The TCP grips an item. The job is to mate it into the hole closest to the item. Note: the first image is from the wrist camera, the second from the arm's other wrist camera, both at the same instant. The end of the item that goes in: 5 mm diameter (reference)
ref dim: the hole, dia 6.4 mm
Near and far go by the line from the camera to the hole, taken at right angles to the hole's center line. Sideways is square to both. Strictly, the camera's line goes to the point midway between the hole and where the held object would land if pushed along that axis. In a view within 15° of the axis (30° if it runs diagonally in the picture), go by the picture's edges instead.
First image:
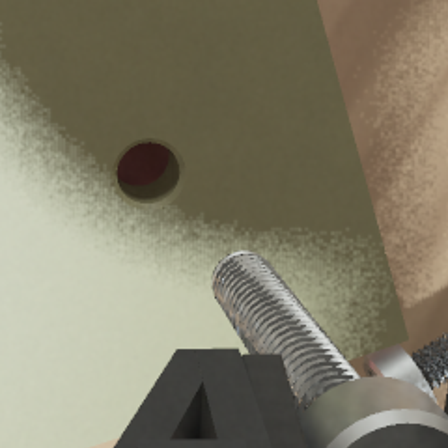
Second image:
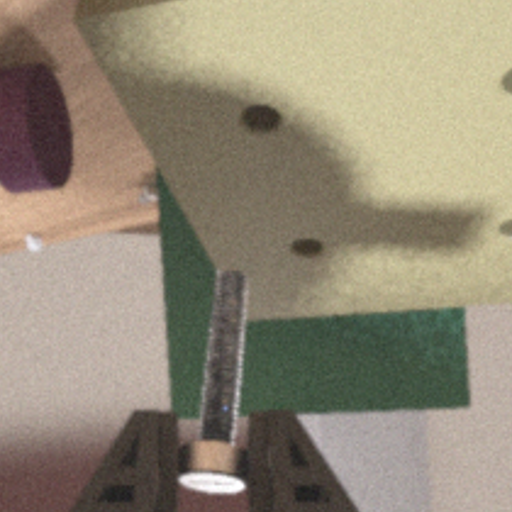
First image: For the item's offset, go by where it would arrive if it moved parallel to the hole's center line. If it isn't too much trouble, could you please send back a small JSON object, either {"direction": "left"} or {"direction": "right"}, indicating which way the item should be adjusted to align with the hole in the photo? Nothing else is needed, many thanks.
{"direction": "left"}
